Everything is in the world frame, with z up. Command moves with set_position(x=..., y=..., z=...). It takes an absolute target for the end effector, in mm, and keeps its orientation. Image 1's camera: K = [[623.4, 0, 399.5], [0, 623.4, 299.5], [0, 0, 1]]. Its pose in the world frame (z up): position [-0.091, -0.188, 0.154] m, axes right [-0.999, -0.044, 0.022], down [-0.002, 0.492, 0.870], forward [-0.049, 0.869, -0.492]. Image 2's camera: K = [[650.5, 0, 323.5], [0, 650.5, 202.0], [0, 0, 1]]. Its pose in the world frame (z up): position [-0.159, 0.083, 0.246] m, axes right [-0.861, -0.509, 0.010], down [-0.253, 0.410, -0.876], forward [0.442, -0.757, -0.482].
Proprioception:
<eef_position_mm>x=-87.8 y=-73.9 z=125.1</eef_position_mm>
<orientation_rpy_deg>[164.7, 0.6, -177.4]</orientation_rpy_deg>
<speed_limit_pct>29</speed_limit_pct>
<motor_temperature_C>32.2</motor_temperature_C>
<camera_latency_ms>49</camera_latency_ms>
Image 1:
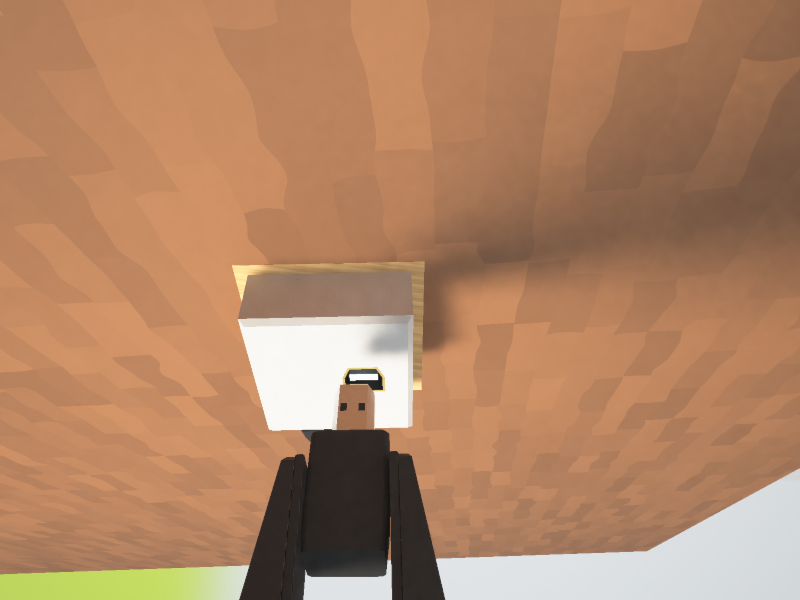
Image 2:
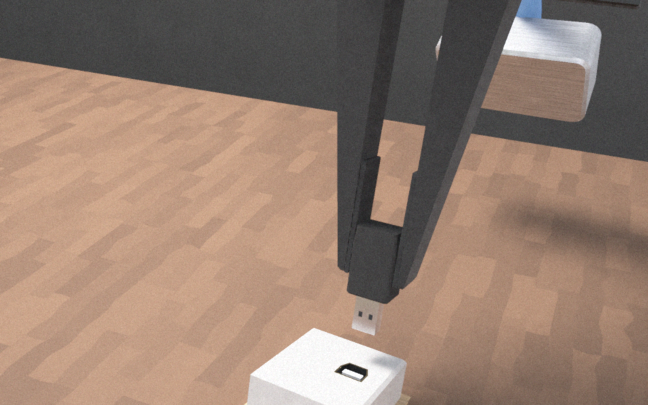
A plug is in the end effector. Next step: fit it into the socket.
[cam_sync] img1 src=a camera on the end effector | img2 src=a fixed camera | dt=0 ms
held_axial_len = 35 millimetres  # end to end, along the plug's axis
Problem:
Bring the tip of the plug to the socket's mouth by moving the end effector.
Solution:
set_position(x=-89.4, y=-61.8, z=117.0)
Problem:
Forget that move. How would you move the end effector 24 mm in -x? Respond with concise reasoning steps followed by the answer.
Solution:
Now at x=-87.8 y=-73.9 z=125.1
Move by x=-24.0 y=0.0 z=0.0
x: -87.8 - 24.0 = -111.8
y: -73.9 + 0.0 = -73.9
z: 125.1 + 0.0 = 125.1
=> set_position(x=-111.8, y=-73.9, z=125.1)
